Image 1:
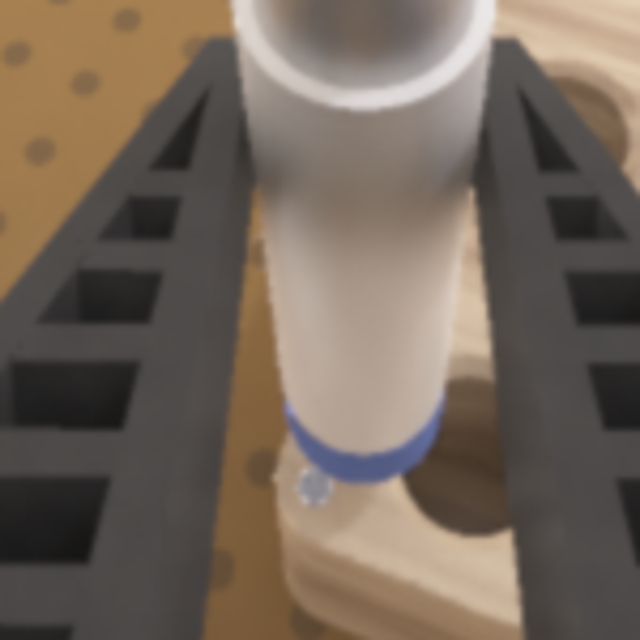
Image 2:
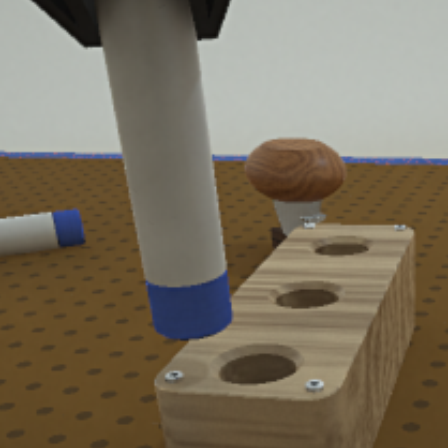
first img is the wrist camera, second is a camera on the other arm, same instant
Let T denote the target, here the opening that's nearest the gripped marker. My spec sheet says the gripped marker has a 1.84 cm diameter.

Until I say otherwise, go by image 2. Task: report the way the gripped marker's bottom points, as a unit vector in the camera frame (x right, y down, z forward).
[0.05, 0.87, 0.49]
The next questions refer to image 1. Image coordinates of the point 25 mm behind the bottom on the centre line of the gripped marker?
(363, 328)
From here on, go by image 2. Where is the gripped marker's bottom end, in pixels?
(194, 324)
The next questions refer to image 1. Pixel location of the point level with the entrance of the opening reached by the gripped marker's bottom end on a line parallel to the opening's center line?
(362, 433)
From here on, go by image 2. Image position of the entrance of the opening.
(257, 363)
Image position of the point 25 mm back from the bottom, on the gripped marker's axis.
(178, 222)
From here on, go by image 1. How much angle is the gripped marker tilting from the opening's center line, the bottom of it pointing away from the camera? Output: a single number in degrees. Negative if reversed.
2.4
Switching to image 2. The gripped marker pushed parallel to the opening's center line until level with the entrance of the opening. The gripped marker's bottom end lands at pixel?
(199, 365)
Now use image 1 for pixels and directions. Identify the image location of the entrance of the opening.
(473, 449)
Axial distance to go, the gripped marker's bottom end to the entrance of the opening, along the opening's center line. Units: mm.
10.6 mm
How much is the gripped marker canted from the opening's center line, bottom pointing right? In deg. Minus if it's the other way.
0.3
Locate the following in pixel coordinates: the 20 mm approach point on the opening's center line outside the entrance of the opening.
(485, 390)
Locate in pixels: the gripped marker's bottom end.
(363, 402)
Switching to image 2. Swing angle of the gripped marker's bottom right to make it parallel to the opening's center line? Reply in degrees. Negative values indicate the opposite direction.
-0.8
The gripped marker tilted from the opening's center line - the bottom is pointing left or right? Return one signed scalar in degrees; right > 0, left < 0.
0.8
